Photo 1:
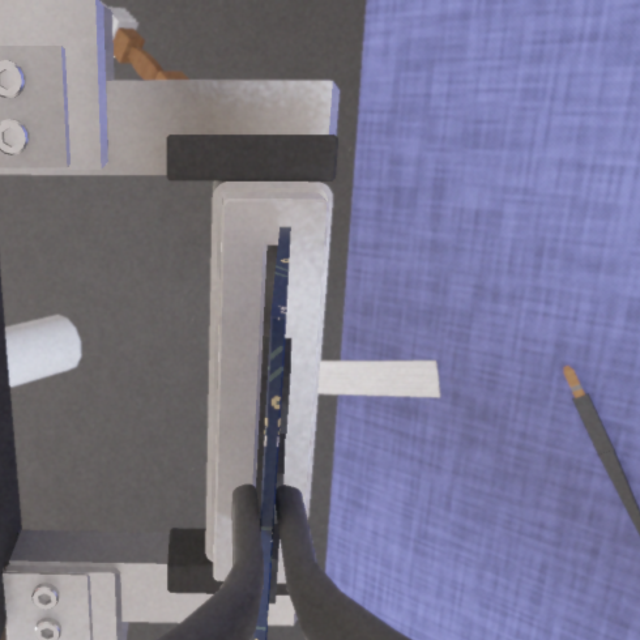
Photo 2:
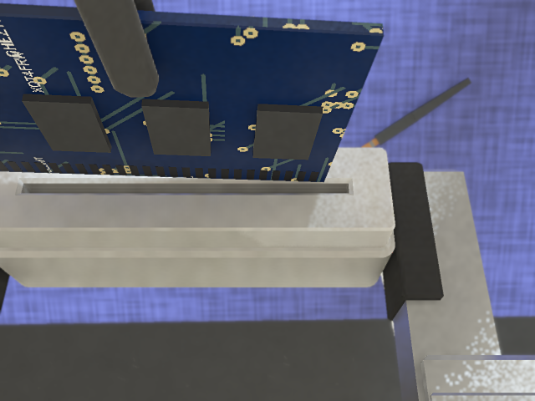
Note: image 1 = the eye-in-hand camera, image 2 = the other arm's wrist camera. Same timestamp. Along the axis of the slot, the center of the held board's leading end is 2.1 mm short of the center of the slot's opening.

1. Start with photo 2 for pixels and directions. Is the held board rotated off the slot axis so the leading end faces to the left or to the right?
left
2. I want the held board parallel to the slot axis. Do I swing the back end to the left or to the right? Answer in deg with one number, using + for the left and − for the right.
2
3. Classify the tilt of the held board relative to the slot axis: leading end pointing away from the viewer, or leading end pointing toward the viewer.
away
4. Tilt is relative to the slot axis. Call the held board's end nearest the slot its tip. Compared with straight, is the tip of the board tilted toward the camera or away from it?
The tip is tilted 6° away from the camera.
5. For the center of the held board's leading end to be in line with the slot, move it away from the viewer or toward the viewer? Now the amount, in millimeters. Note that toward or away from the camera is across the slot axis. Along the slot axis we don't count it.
toward, 2.5 mm
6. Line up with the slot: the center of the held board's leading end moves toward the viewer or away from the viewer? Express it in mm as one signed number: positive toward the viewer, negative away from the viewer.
2.5
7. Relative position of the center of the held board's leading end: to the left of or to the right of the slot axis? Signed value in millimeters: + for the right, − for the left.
-3.2
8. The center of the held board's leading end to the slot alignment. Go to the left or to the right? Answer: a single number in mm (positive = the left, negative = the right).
-3.2
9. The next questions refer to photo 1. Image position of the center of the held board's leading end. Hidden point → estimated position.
[275, 393]
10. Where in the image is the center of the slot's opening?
[265, 410]
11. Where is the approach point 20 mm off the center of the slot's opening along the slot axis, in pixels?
[273, 468]
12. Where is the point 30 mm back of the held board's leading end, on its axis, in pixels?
[268, 501]
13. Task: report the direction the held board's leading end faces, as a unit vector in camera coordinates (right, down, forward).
[0.15, -0.44, 0.89]
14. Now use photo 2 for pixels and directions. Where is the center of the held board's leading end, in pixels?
[159, 172]
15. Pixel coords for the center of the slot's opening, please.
[184, 186]
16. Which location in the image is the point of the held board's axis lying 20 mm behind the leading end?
[142, 105]
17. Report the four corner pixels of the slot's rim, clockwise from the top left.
[24, 181], [346, 181], [347, 191], [21, 191]
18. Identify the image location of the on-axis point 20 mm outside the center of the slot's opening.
[164, 111]
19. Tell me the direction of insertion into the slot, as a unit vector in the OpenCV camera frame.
[0.00, 0.46, 0.89]
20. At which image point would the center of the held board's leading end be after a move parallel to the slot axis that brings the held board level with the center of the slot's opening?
[161, 179]
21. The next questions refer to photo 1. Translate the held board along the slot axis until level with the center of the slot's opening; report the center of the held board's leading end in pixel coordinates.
[274, 388]
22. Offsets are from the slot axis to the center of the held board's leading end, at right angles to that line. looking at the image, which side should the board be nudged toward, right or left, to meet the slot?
left
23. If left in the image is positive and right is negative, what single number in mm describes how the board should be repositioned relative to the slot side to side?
+2.0 mm
